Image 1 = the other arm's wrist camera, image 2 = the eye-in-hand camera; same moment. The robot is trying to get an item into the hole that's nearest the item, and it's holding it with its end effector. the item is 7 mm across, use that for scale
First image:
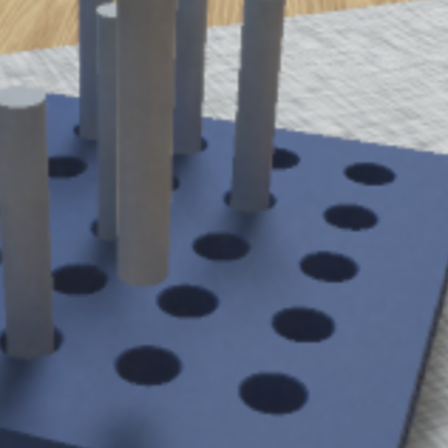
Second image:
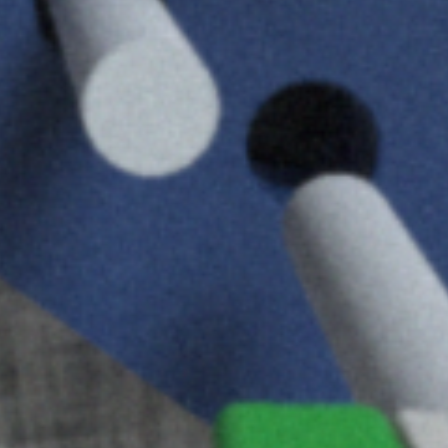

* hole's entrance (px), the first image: [148, 365]
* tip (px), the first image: [142, 272]
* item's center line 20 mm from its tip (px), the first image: [144, 138]
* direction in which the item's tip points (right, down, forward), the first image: [-0.01, 0.80, 0.60]
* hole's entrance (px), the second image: [312, 149]
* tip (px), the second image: [337, 229]
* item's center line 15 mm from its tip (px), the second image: [385, 315]
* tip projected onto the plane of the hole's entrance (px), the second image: [292, 167]
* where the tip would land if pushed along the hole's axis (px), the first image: [141, 371]

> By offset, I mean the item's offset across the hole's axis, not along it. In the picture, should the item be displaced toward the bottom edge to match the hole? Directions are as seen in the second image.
No

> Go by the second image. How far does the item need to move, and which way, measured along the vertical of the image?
1 mm toward the top

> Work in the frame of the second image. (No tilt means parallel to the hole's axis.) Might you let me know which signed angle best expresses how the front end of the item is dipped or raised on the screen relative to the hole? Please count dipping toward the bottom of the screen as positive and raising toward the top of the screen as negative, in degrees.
-2.7°

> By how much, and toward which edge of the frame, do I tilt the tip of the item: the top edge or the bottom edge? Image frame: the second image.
2.7° toward the bottom edge

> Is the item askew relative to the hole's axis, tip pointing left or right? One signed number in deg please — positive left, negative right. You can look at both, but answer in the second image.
-1.0

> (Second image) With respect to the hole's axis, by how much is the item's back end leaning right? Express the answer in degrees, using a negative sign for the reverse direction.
-1.0

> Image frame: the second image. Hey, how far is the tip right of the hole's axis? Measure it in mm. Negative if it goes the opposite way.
-1

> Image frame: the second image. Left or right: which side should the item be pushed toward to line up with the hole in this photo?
right

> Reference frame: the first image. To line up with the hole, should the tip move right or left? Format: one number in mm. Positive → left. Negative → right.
-1

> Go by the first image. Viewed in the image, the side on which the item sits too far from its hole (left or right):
Left

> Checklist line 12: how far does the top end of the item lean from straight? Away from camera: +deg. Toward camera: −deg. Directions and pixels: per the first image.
-2.9°
